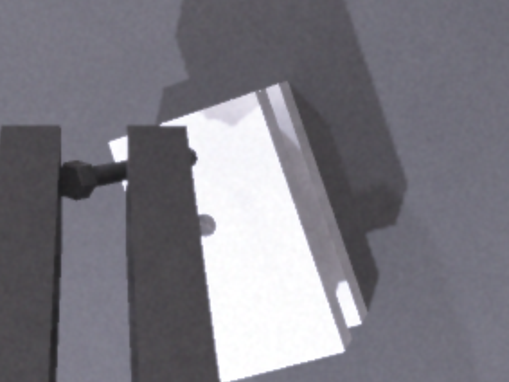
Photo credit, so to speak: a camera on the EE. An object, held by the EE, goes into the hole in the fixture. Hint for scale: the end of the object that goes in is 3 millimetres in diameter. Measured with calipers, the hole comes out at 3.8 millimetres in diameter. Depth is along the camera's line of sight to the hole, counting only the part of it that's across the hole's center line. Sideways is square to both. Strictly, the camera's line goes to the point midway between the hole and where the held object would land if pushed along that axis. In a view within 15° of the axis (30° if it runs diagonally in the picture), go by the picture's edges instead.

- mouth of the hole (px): [204, 225]
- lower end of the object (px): [190, 157]
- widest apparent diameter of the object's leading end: 20 px
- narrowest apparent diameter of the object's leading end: 16 px
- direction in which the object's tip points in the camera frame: [0.67, -0.11, 0.74]
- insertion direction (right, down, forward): [0.35, -0.11, 0.93]
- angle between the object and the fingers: 46 degrees
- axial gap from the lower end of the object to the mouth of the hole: 6.7 mm
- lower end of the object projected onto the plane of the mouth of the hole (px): [202, 151]
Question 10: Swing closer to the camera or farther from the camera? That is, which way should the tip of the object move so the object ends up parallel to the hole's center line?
farther
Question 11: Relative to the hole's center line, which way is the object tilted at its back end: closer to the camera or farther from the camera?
farther
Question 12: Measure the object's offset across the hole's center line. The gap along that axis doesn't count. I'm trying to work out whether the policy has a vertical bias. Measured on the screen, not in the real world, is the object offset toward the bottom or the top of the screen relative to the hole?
Top
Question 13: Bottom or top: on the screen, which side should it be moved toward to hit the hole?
bottom
